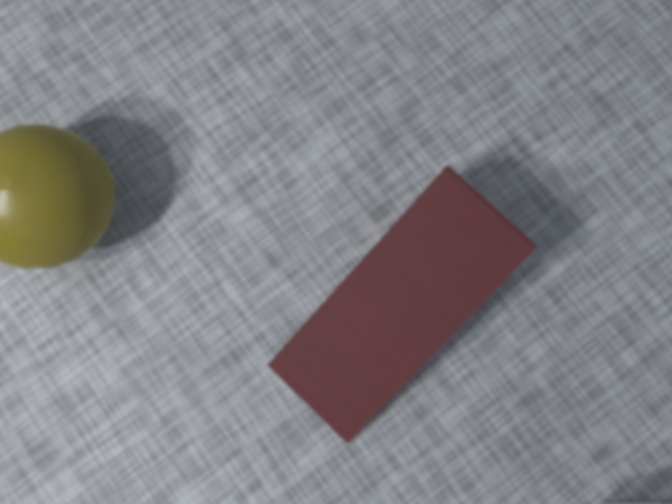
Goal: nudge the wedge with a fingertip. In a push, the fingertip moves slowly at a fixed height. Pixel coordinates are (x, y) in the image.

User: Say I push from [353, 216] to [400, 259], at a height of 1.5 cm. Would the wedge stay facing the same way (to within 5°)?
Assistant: Yes
